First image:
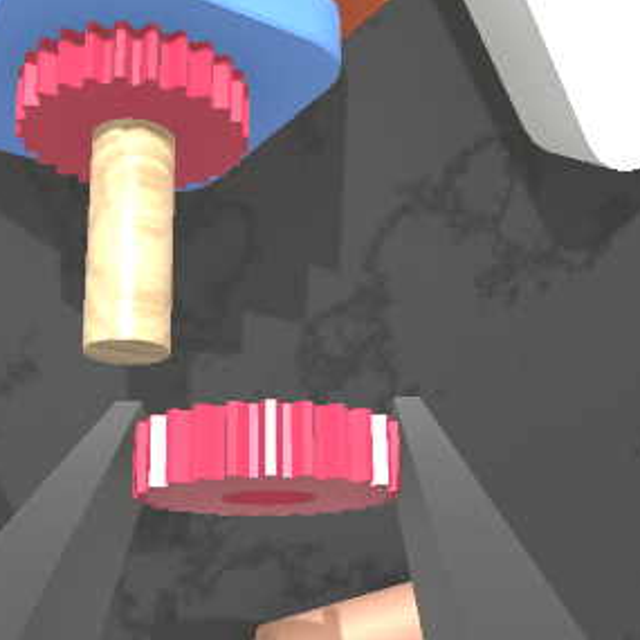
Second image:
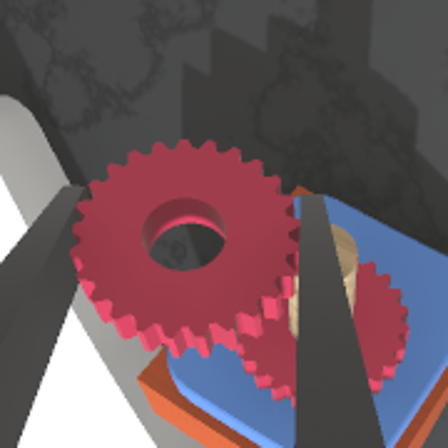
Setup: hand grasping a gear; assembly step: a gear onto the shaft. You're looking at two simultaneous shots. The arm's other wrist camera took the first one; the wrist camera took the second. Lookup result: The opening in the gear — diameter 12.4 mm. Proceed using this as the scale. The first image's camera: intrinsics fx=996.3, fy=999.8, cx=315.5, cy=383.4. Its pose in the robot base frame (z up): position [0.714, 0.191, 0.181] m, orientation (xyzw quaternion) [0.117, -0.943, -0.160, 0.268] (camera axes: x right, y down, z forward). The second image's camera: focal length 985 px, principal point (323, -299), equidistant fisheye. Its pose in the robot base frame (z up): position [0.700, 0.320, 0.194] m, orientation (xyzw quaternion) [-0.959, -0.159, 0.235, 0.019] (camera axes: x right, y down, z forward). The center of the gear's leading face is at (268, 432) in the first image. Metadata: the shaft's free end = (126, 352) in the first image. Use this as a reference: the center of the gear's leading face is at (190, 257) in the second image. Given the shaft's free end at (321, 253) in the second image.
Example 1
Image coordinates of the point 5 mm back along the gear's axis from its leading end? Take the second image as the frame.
(186, 243)

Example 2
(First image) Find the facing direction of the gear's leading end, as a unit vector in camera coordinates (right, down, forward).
[-0.02, -0.96, 0.26]

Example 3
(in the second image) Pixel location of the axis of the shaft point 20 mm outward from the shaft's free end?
(321, 198)

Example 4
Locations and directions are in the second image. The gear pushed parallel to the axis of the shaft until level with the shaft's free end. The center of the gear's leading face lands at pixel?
(198, 290)

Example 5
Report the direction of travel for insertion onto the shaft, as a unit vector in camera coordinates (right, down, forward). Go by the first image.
[-0.02, -0.96, 0.26]

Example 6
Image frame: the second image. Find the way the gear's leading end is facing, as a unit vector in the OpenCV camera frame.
[0.00, 0.84, 0.54]

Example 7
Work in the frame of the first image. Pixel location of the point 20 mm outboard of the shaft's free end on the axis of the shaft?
(121, 495)

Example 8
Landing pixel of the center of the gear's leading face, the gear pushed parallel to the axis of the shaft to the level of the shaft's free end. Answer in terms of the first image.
(268, 333)

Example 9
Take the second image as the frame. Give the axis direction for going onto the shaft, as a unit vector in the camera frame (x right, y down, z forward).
[0.00, 0.84, 0.54]

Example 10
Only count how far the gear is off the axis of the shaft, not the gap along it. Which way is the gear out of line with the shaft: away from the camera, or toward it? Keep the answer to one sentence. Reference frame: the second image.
It is out of line toward the camera.

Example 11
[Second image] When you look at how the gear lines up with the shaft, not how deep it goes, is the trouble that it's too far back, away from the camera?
No

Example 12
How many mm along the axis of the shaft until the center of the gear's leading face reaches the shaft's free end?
13.3 mm

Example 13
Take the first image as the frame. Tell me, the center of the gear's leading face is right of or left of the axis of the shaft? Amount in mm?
Right, 19.0 mm

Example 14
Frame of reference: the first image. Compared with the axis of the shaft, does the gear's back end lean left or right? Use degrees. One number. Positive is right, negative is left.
0
